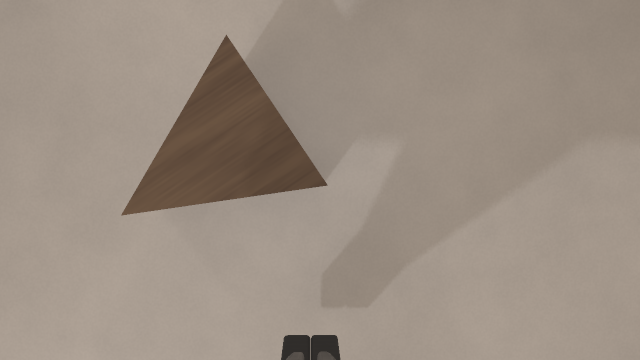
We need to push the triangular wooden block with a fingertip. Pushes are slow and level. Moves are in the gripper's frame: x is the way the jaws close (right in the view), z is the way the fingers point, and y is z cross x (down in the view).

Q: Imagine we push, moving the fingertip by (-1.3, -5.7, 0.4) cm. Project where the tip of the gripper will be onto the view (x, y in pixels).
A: (262, 146)

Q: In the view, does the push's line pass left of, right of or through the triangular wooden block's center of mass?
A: Right of it

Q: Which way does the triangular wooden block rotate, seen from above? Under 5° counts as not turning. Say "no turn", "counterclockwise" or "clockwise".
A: counterclockwise
